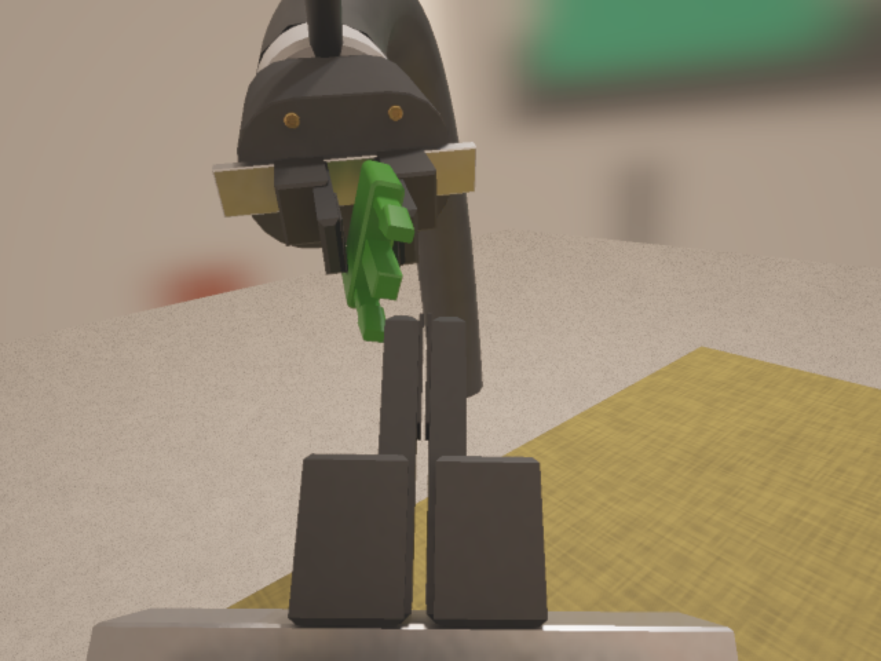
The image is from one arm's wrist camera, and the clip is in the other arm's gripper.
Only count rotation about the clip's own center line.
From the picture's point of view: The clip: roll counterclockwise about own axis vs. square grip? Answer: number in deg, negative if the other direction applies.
-17
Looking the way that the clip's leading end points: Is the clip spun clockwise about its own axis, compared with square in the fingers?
no
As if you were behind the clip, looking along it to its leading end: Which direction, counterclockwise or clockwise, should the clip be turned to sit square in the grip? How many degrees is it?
clockwise, 17°
